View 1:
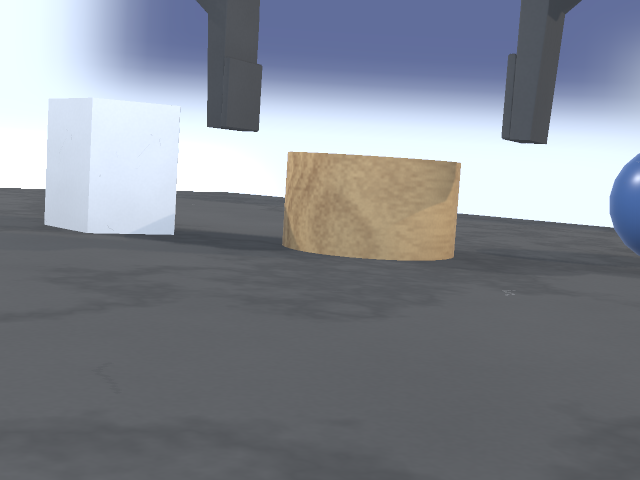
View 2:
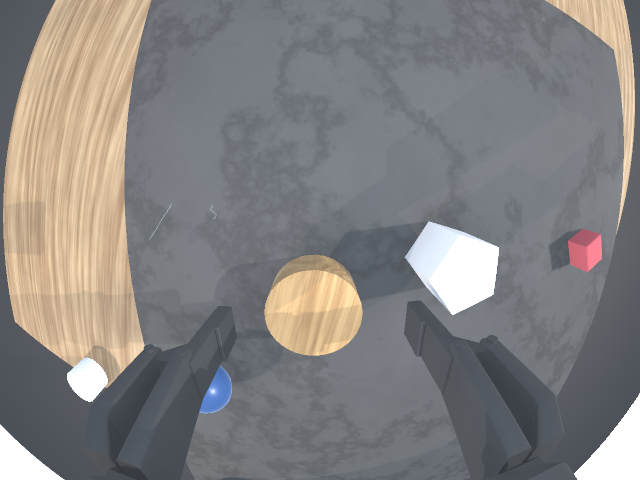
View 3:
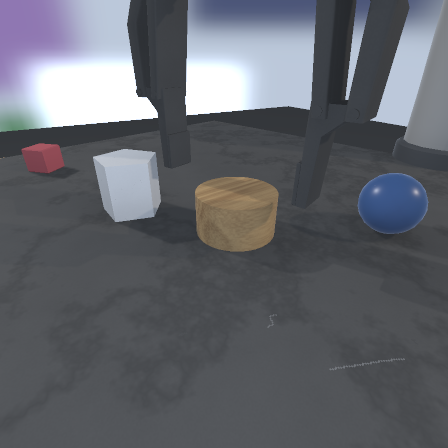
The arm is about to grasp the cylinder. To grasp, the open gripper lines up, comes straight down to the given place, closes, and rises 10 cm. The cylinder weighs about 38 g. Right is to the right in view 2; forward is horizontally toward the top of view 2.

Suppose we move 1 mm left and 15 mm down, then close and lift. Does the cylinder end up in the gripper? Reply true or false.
true
